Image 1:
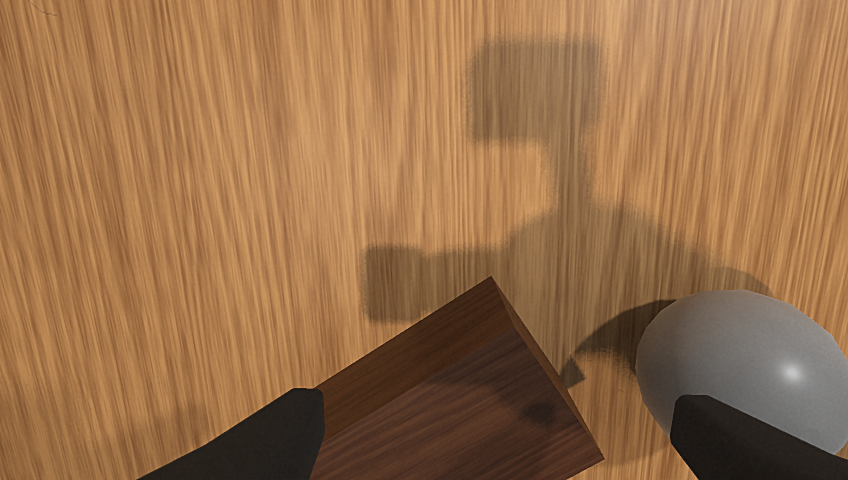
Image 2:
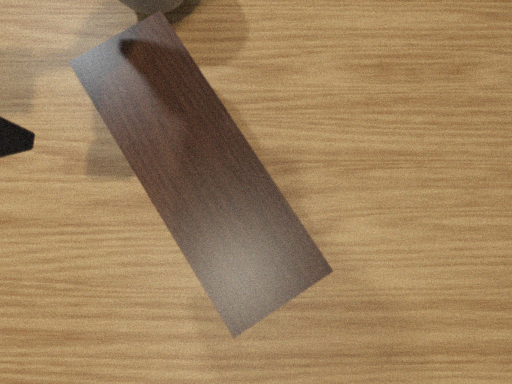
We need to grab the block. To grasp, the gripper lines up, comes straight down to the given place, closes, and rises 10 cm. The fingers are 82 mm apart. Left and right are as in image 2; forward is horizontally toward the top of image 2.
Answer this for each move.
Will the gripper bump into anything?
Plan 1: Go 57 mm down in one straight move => No.
